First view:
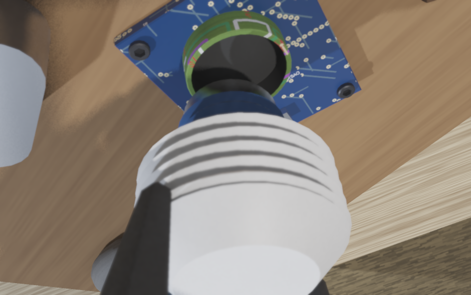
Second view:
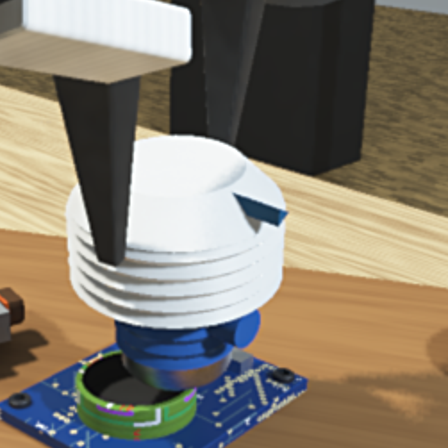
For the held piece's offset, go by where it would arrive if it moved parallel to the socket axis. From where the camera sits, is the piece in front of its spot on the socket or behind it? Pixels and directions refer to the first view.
behind
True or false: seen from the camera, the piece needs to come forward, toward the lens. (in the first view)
True
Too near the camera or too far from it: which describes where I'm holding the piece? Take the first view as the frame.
Too far from it.
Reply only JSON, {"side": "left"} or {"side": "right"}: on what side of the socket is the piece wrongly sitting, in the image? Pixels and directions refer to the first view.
{"side": "left"}
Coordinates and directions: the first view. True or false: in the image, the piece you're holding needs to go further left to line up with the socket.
False
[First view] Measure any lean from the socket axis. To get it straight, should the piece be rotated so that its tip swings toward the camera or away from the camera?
Toward the camera
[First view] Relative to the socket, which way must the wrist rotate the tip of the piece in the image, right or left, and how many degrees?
Left, 5.9 degrees
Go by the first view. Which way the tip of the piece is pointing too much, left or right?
It points too much to the right.
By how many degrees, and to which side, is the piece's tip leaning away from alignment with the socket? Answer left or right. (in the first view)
5.9 degrees, right
